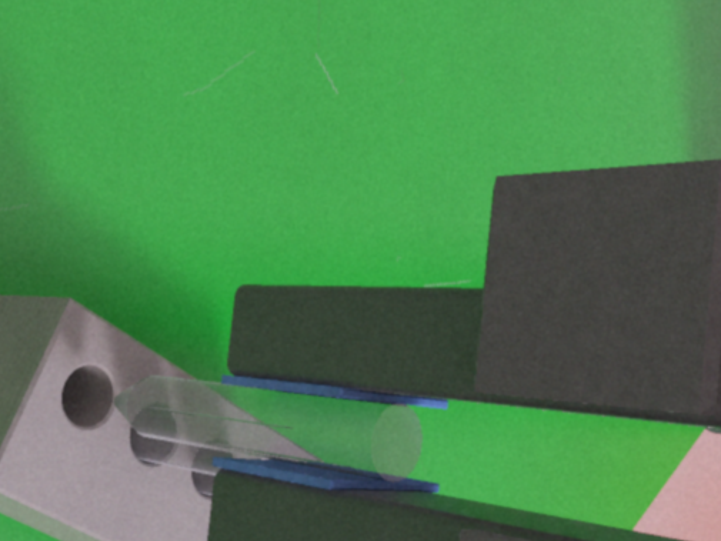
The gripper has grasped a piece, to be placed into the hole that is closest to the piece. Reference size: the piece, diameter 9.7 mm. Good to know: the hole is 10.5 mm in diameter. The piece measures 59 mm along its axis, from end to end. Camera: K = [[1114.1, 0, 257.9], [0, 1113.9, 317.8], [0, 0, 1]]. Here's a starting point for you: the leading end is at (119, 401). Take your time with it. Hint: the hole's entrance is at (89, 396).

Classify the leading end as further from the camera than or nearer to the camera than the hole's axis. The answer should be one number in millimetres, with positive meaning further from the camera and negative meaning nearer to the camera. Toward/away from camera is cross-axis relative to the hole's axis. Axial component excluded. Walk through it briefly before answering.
Leading end at (119, 401), hole at (89, 396)
Gap along the axis ≈ 8.2 mm
Pushed straight in, it lands at (90, 397)
Its miss has a component of 1.5 px further from the camera
Scale that way ≈ 4.94 px/mm
Offset = 1.5 / 4.94 = 0.3 mm
Final answer: 0.3
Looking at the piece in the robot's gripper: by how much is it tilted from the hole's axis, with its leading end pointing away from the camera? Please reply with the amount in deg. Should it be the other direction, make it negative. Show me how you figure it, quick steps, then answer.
If it were straight, the piece would be seen about 36° from end-on
It's seen about 36° from end-on
Its back end leans 36 - 36 = 0°
Final answer: 0
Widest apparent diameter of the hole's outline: 63 px
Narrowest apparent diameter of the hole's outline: 51 px
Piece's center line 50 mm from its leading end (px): (345, 435)
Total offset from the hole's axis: 0.3 mm
